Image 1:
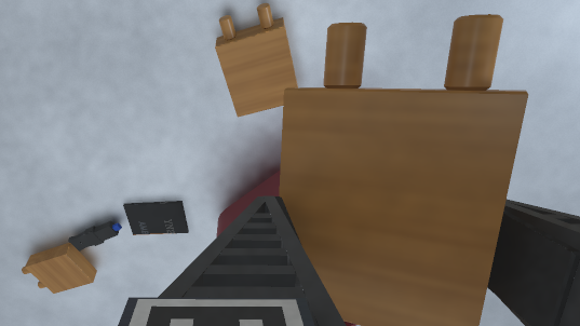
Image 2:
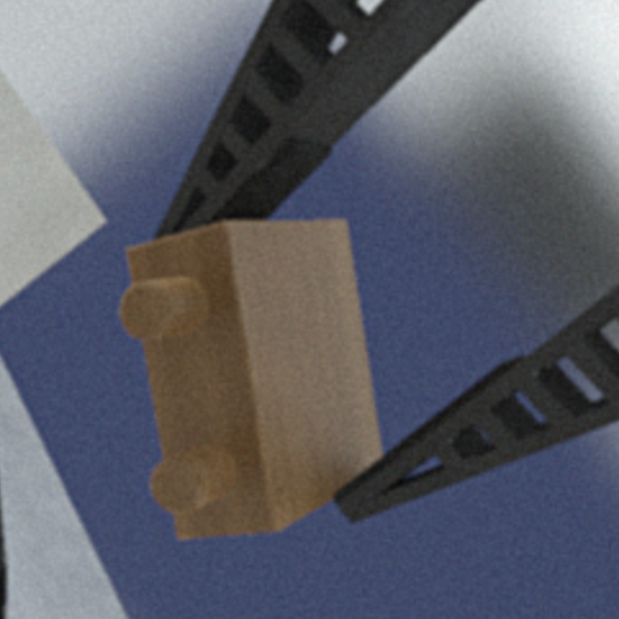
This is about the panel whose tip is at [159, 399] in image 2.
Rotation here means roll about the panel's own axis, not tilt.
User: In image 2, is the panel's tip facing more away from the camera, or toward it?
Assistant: Toward
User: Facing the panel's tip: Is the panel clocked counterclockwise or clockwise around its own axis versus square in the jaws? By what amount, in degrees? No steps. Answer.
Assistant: 32 degrees clockwise
